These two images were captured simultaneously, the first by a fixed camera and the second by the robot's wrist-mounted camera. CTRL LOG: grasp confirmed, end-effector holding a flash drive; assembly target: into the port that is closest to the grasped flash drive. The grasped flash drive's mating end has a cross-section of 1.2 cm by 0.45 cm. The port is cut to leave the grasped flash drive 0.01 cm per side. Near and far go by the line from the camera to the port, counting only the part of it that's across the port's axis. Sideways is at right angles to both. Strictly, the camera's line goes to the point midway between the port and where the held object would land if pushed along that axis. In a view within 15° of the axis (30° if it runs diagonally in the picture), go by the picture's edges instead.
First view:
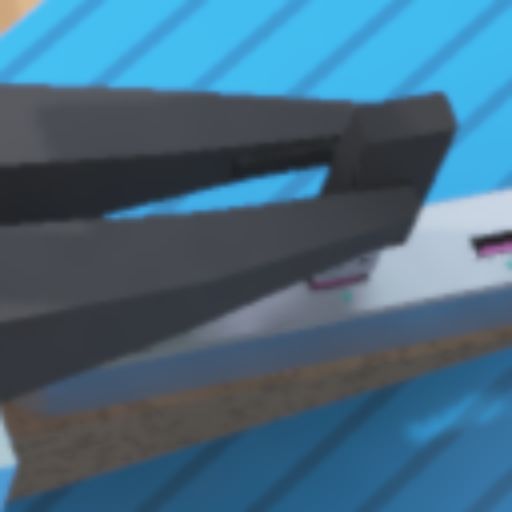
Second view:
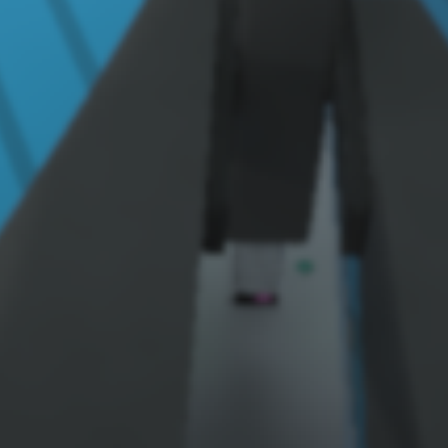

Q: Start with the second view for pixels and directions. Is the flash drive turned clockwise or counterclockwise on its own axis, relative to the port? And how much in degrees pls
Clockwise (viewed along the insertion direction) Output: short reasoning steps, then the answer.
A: Across its tip, its midline runs from [236, 254] to [279, 255]
Matched to the port, that would run from [236, 254] to [279, 255]
So it's rolled about 0°
Final answer: 0°
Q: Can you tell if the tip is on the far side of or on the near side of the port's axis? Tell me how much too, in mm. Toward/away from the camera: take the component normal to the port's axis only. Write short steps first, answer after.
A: The second view: tip at [258, 254], port at [256, 266]
The first view: tip at [340, 268], port at [337, 274]
Let g be the gap along the axis, d the offset away from the second view's camera, and s the offset to the right in the second view
s ≈ 0.0 mm
In the second view it looks 1.5 mm out along the axis: 0.63 g + 0.77 d = 1.5
In the first view it looks 0.0 mm across the axis (right is positive): 0.81 d + 0.58 s = 0.0
Solving: g = 2.4 mm, d = 0.0 mm
Final answer: 0.0 mm
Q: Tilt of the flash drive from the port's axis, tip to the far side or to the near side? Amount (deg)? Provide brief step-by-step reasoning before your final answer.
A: Tip at [258, 254]
30 mm back along its center line: [278, 67]
If it were straight, that would be at [278, 67]
The difference has a component of 0.2 px to the far side
At about 6.37 px/mm, that's 0.2 / 6.37 = 0.0 mm
Its back end leans asin(0.0 / 30) = 0° that way
Final answer: 0°
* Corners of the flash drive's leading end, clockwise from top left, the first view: [307, 263], [365, 252], [373, 272], [314, 284]
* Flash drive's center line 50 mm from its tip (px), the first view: [403, 125]
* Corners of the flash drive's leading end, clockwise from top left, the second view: [238, 217], [279, 218], [279, 294], [235, 292]
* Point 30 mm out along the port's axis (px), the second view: [276, 84]
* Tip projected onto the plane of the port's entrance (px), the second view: [256, 266]
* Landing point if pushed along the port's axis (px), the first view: [337, 274]
